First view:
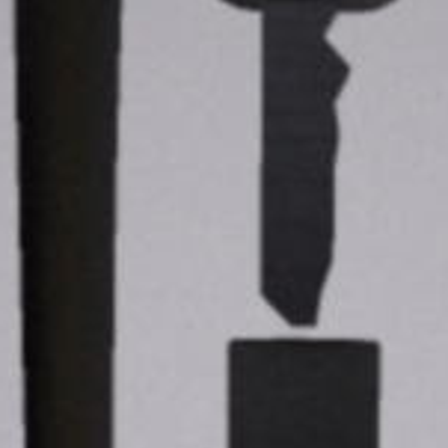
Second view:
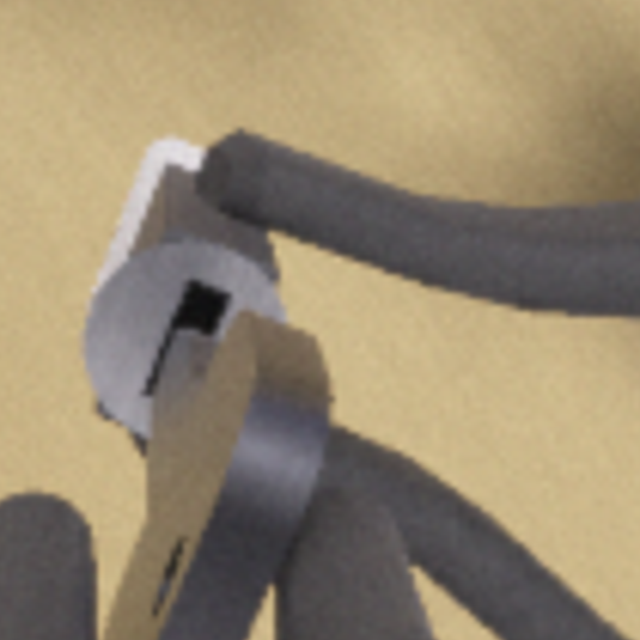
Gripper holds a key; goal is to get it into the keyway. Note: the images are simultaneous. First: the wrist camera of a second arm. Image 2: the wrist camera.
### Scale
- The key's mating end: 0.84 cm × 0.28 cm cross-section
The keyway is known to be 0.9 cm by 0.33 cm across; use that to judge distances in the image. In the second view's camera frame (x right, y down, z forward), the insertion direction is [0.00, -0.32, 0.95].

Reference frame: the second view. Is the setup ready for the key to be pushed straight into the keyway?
Yes. It's lined up and straight, so push it straight in.
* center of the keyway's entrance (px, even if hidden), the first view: (303, 340)
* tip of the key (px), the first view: (303, 326)
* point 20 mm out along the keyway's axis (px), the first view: (305, 127)
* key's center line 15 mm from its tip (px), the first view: (305, 166)
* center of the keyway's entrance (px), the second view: (186, 345)
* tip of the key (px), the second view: (189, 351)
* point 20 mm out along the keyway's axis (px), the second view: (191, 424)
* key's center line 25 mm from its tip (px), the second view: (197, 455)
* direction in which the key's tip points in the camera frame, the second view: [0.00, -0.32, 0.95]
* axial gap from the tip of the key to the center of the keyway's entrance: 0.0013 m
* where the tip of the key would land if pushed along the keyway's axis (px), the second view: (189, 346)
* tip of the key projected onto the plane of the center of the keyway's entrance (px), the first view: (303, 340)
